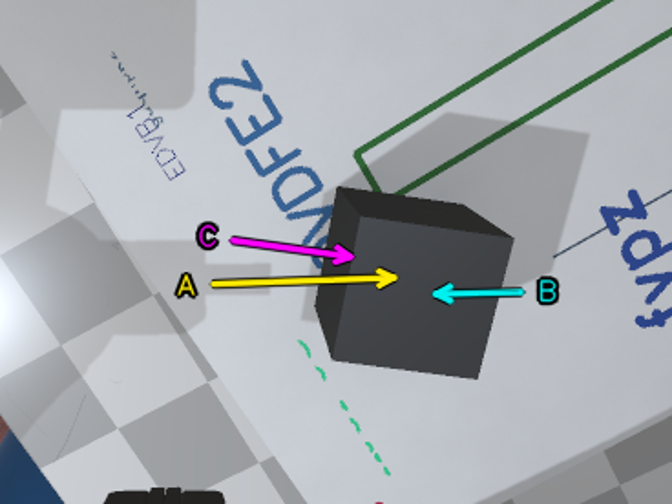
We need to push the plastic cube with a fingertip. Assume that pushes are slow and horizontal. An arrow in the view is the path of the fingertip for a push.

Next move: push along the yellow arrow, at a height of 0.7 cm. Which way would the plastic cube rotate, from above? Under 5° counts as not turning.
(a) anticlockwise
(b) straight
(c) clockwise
a
